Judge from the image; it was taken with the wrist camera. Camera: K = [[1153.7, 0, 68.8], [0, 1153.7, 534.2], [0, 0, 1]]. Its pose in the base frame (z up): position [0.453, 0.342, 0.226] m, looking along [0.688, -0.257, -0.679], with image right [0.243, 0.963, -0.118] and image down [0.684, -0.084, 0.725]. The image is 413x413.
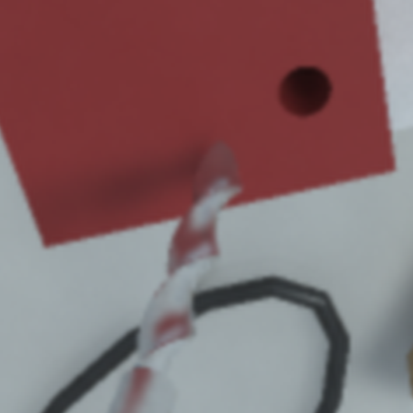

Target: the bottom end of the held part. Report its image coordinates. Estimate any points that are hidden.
(225, 162)
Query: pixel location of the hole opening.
(304, 91)
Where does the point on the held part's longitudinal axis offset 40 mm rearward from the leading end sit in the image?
(161, 350)
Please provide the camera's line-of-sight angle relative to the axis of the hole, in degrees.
25.9°
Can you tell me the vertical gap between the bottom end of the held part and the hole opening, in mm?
0 mm
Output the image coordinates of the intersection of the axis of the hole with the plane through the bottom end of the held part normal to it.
(304, 93)
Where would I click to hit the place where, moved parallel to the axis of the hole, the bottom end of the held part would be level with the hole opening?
(225, 160)
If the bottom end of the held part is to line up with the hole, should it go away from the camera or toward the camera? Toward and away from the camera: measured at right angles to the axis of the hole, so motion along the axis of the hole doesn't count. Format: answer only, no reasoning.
Toward
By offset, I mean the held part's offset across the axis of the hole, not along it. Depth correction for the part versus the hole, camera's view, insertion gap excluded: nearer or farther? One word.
nearer
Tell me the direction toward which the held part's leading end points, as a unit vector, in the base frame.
[0.03, 0.14, -0.99]
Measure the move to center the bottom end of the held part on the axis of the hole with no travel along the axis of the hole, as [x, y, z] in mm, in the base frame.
[-7.3, 10.8, 0.0]
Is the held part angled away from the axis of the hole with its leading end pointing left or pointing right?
Right
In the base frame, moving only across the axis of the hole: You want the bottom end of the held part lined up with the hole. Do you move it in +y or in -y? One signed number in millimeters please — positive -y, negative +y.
-11
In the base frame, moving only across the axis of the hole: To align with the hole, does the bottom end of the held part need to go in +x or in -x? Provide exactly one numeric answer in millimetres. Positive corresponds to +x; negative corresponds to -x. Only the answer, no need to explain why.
-7
